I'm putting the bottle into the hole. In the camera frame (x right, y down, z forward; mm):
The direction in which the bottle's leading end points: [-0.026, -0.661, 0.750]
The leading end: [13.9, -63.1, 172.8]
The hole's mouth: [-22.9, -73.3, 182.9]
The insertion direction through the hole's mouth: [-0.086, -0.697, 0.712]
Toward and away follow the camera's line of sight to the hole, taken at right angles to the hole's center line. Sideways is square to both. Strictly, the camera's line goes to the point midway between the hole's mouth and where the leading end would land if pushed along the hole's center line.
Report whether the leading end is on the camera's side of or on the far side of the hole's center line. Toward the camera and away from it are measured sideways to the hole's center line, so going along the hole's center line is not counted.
far side
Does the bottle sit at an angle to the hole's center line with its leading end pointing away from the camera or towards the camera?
away
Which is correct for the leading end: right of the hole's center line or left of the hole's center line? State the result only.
right
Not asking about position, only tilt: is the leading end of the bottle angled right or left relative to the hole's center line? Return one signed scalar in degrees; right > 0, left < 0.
3
